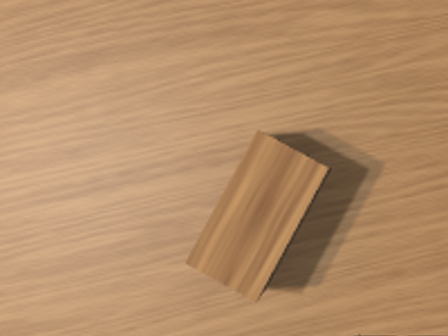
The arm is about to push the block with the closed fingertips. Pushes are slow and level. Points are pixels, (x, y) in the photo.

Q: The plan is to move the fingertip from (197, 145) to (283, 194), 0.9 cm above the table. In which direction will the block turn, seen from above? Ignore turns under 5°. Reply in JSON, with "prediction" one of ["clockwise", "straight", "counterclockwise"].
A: {"prediction": "clockwise"}
